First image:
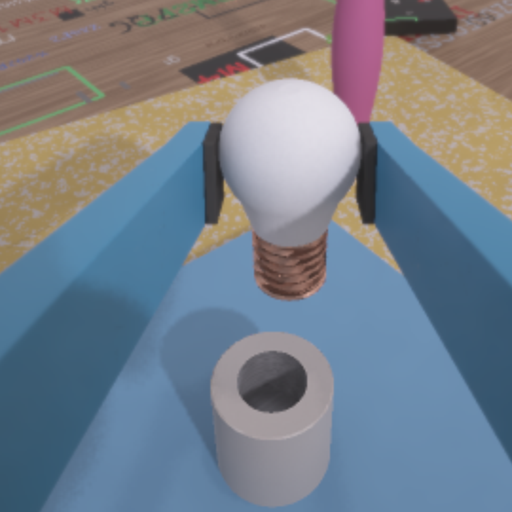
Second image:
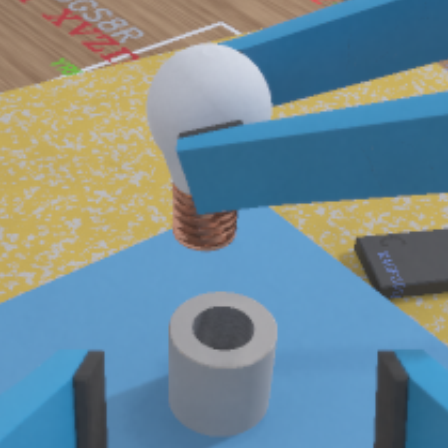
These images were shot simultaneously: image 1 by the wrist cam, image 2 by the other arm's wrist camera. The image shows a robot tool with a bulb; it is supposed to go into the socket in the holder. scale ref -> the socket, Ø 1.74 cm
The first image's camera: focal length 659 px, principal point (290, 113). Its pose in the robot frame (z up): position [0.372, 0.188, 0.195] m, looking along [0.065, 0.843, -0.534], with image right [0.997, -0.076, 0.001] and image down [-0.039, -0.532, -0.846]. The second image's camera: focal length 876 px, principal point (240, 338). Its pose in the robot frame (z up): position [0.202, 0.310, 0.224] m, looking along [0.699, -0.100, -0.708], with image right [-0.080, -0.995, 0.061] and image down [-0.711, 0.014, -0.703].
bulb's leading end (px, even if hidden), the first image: (289, 275)
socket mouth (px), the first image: (272, 380)
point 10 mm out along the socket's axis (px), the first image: (271, 354)
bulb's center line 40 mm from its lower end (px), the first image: (290, 130)
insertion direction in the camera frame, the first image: [0.00, 0.85, 0.53]
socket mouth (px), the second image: (223, 327)
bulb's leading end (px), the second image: (204, 232)
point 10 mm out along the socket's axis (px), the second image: (225, 301)
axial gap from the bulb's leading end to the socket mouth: 3.0 cm
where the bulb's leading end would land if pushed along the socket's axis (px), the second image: (201, 316)
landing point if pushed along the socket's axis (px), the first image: (289, 358)
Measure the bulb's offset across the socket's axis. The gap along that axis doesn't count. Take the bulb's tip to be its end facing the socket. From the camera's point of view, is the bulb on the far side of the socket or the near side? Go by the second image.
The far side
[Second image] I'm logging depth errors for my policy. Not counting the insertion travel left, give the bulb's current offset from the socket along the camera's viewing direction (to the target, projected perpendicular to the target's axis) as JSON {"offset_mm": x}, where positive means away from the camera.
{"offset_mm": 4}
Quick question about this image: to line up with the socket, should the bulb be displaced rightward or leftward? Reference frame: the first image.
It should be displaced leftward.
